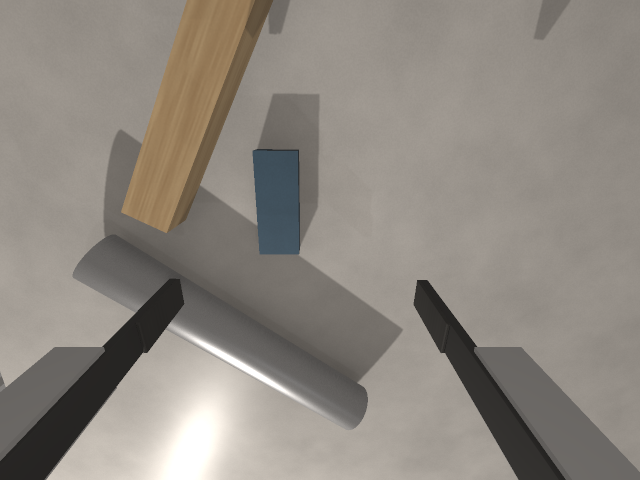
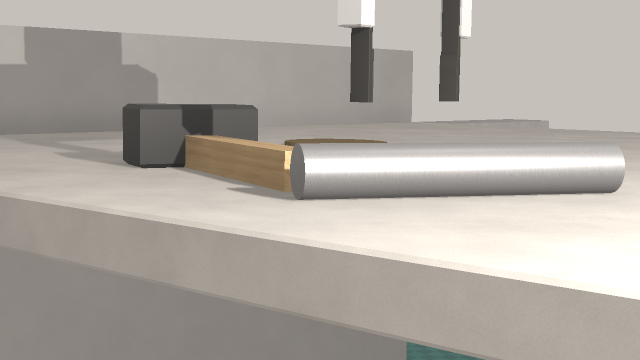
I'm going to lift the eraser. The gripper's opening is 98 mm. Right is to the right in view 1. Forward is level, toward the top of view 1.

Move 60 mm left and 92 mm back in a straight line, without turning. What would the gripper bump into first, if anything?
Nothing
